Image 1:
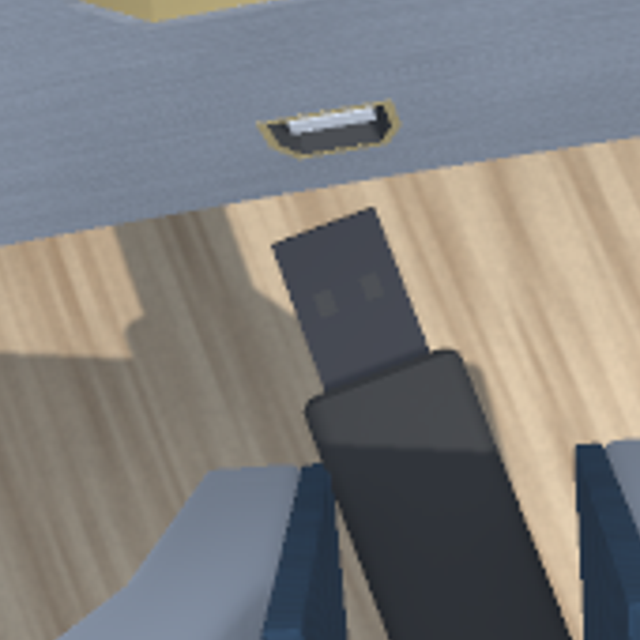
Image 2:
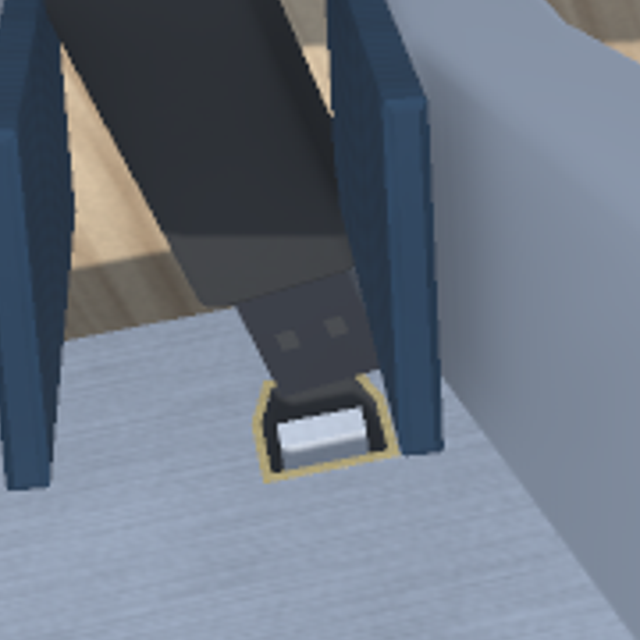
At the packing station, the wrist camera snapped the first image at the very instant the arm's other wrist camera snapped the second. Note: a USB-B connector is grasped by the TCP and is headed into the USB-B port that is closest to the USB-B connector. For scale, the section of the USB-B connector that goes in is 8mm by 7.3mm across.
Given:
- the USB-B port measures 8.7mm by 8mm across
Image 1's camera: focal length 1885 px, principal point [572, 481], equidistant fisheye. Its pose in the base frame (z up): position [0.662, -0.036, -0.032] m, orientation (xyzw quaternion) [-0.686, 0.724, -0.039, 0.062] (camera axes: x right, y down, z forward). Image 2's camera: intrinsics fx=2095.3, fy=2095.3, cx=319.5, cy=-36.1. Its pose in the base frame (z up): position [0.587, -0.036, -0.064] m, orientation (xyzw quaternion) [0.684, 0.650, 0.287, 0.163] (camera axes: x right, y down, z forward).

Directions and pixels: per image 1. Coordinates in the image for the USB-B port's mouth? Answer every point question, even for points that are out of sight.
[333, 132]
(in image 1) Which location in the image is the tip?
[325, 237]
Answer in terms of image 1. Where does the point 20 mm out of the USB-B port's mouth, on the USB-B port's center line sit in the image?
[366, 389]
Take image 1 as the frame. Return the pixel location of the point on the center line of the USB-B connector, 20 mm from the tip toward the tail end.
[420, 488]
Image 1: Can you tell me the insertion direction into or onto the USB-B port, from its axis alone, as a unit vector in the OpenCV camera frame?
[-0.15, -0.98, 0.14]
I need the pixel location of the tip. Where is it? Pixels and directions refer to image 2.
[331, 345]
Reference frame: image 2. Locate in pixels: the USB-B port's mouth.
[320, 420]
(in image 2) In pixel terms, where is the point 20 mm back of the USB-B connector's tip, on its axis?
[240, 155]
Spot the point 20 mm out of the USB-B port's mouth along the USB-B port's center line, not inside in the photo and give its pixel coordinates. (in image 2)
[294, 230]
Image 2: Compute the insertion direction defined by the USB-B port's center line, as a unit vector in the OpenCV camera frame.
[0.09, 0.78, 0.62]
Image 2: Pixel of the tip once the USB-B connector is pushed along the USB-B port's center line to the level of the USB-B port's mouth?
[341, 419]
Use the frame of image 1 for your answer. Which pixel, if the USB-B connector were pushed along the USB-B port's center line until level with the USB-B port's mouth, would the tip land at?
[312, 133]
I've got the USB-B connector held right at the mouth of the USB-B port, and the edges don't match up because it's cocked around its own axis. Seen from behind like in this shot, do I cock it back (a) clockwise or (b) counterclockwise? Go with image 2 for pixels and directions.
b
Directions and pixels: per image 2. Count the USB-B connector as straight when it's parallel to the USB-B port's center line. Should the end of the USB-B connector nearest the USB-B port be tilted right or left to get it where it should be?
left
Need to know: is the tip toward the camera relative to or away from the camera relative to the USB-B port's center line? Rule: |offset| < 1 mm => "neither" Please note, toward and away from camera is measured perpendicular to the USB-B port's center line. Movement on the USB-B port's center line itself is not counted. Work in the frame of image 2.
neither
